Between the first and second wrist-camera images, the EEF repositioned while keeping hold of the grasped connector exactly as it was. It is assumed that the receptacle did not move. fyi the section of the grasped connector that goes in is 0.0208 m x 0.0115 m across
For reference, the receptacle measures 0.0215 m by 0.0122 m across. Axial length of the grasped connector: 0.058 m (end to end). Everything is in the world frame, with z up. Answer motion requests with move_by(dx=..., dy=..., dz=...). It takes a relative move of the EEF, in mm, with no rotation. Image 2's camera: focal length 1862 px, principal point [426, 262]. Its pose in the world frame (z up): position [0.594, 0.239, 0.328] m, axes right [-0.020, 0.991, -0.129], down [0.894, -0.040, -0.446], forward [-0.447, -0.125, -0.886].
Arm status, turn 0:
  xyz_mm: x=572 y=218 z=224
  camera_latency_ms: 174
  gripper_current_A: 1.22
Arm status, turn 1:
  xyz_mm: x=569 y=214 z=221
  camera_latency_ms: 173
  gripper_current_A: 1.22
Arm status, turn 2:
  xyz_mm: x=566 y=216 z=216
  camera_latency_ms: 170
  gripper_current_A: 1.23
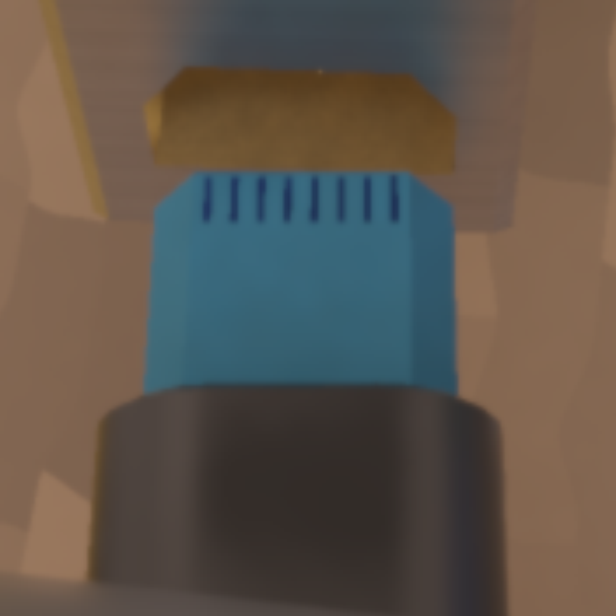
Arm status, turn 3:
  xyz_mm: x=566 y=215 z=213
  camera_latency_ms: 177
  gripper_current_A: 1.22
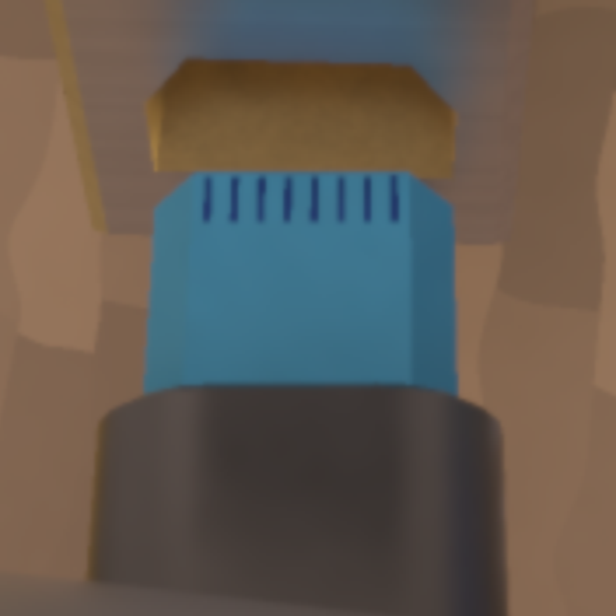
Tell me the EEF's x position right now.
566 mm

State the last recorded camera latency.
177 ms
